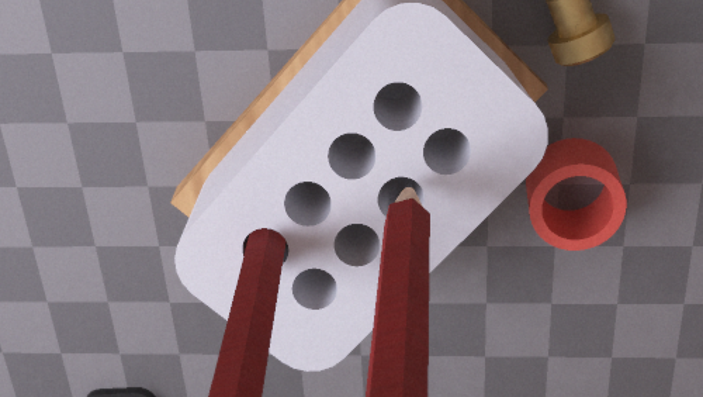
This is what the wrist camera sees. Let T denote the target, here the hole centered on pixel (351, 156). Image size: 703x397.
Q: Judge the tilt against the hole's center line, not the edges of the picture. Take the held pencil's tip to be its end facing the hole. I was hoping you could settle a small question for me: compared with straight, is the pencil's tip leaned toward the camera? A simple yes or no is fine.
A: Yes
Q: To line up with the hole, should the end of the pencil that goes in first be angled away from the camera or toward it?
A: away
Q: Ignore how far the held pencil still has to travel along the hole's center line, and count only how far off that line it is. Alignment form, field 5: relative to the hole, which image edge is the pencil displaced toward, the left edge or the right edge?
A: Right edge
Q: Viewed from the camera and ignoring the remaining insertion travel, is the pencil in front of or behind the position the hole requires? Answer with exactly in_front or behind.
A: behind
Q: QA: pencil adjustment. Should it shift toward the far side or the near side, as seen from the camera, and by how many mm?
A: Near side, 7.2 mm
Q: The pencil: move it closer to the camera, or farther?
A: Closer
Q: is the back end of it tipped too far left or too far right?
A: left
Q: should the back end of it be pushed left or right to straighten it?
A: right
